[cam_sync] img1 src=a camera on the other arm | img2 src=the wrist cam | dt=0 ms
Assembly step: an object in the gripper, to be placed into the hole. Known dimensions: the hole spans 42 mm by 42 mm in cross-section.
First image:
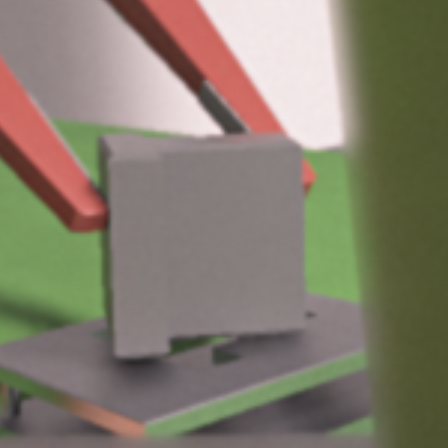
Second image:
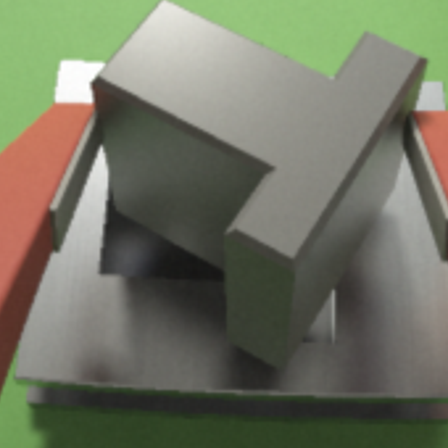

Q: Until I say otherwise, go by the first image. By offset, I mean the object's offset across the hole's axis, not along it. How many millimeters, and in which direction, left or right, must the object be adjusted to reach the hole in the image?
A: 2.9 mm, right
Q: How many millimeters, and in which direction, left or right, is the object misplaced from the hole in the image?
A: 2.9 mm, left
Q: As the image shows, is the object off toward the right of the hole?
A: No
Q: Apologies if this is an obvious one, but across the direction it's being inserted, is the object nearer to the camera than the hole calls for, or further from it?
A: nearer
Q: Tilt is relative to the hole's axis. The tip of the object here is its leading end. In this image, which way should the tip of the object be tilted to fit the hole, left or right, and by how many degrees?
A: Right, 3 degrees
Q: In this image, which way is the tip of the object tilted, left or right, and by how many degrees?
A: Left, 3 degrees
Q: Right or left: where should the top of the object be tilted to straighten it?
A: left
